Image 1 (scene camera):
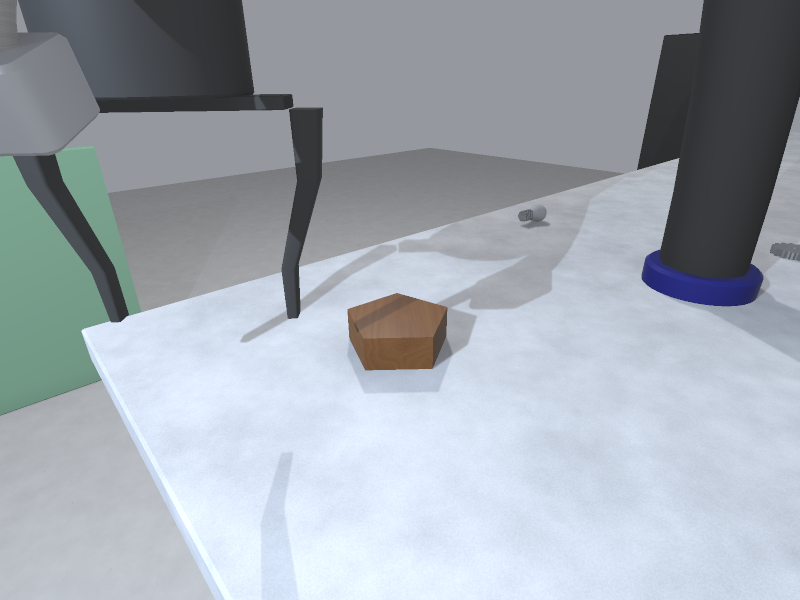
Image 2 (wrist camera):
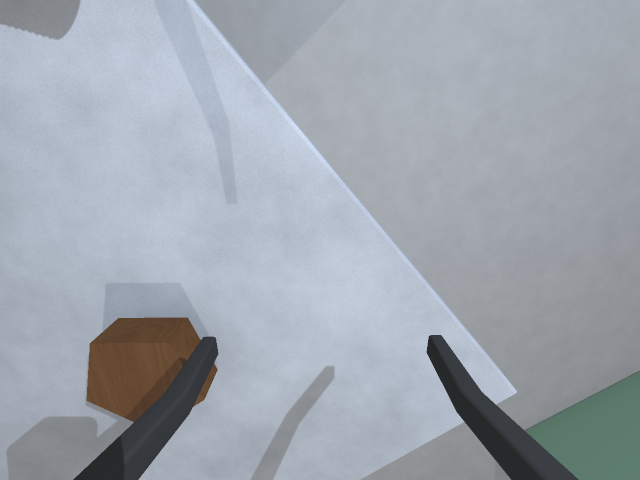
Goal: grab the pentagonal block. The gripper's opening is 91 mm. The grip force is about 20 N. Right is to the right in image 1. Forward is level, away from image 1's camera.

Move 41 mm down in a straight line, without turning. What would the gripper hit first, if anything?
Nothing
